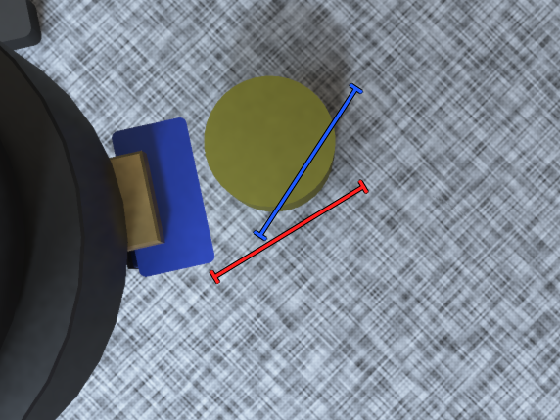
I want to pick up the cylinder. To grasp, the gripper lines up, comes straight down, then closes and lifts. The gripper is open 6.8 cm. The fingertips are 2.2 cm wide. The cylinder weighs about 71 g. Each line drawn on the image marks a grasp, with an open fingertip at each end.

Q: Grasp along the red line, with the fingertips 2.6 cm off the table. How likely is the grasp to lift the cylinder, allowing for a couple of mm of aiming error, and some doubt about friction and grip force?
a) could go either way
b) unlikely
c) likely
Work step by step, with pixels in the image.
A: Open fingertips: (214, 276) and (363, 186)
Way in: clear.
The fingers overlap it by 1.4 cm from their tips.
They only catch its edge, so the first finger pushes it aside.
Answer: b
